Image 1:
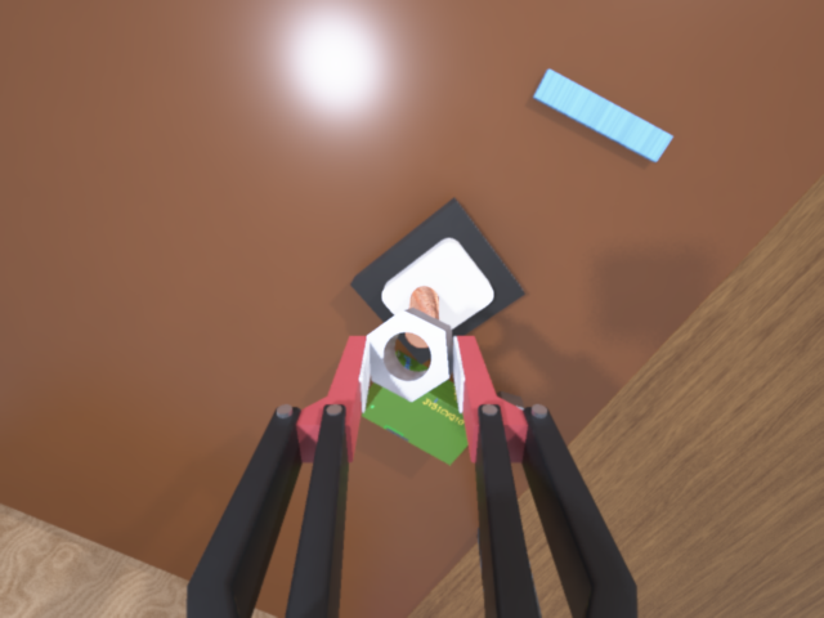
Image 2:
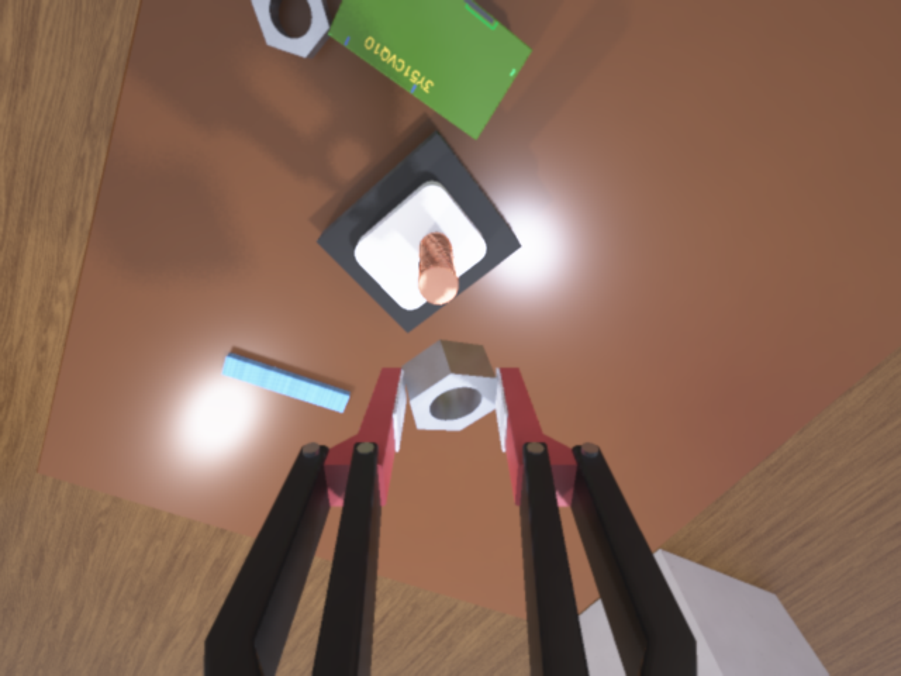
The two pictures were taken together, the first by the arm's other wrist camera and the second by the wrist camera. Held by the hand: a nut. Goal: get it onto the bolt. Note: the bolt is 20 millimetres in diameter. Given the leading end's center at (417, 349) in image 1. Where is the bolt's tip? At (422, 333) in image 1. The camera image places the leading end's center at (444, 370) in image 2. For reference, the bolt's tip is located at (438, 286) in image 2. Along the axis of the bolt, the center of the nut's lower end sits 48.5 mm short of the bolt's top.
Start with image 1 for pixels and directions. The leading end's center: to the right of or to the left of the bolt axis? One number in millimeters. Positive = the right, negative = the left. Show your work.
Leading end at (417, 349), bolt at (422, 333)
Gap along the axis ≈ 48.5 mm
Pushed straight on, it lands at (420, 307)
Its miss has a component of 3.7 px to the left
Scale that way ≈ 1.81 px/mm
Offset = 3.7 / 1.81 = 2.0 mm
Answer: -2.0
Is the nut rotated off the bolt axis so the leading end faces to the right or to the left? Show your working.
Leading end at (417, 349)
10 mm back along its center line: (411, 353)
If it were straight, that would be at (416, 360)
The difference has a component of 5.2 px to the left
At about 2.41 px/mm, that's 5.2 / 2.41 = 2.2 mm
Its rear end leans asin(2.2 / 10) = 13° that way, so its leading end points to the right
Answer: Right
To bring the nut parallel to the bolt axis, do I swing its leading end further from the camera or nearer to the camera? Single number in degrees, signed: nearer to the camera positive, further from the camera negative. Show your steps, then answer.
Leading end at (417, 349)
10 mm back along its center line: (411, 353)
If it were straight, that would be at (416, 360)
The difference has a component of 5.7 px nearer to the camera
At about 2.13 px/mm, that's 5.7 / 2.13 = 2.7 mm
Its rear end leans asin(2.7 / 10) = 16° that way, so its leading end points further from the camera
Answer: 16
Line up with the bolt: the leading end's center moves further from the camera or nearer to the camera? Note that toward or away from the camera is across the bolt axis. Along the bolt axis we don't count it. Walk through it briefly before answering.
Image 1: leading end at (417, 349), bolt at (422, 333)
Image 2: leading end at (444, 370), bolt at (438, 286)
Let g be the gap along the axis, d the offset away from image 1's camera, and s the offset to the right in image 1
s ≈ -2.1 mm
In image 1 it looks 7.1 mm out along the axis: 0.43 g + 0.9 d + 0.01 s = 7.1
In image 2 it looks 33.1 mm out along the axis: 0.39 g - 0.91 d - 0.09 s = 33.1
Solving: g = 48.6 mm, d = -15.3 mm
Answer: Further
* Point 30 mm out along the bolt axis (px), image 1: (420, 359)
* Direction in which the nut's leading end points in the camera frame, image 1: [0.25, -0.09, 0.97]
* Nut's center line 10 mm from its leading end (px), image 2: (451, 389)
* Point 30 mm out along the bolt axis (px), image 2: (440, 314)
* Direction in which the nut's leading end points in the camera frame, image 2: [-0.25, -0.70, 0.67]
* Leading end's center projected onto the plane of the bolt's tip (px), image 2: (441, 314)
